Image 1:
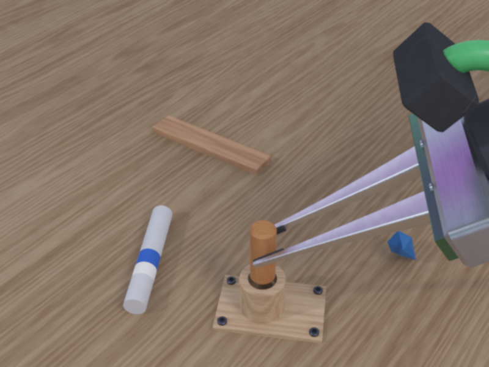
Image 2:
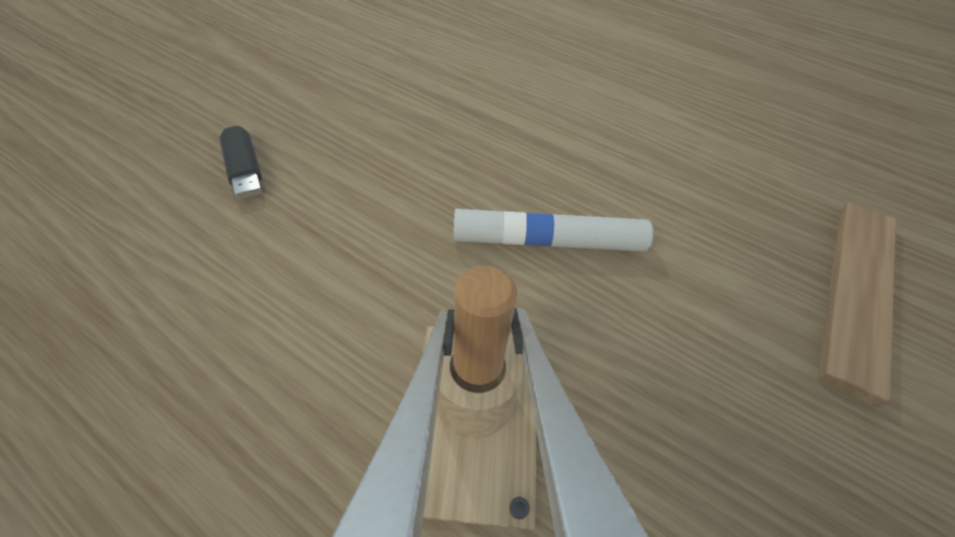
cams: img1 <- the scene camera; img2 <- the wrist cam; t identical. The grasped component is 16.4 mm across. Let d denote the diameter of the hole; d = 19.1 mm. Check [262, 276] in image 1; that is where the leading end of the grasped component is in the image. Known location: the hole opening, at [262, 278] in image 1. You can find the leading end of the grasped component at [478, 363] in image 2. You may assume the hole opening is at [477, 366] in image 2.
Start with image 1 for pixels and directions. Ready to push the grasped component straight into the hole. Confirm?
Yes. It's lined up and straight, so guide it straight in.

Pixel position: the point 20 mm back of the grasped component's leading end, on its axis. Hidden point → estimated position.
[262, 255]

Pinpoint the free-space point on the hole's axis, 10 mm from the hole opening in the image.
[262, 268]

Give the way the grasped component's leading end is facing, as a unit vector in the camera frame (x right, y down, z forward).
[0.01, 0.76, 0.65]

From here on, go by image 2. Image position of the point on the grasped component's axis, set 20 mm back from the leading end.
[481, 333]

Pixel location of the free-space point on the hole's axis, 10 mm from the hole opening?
[479, 351]

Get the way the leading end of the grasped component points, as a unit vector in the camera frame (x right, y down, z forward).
[-0.05, 0.61, 0.79]

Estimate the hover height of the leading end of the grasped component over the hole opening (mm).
2.0

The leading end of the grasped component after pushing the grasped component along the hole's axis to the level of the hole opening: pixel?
[478, 366]

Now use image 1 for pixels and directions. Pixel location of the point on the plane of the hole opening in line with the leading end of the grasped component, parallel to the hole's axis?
[262, 278]
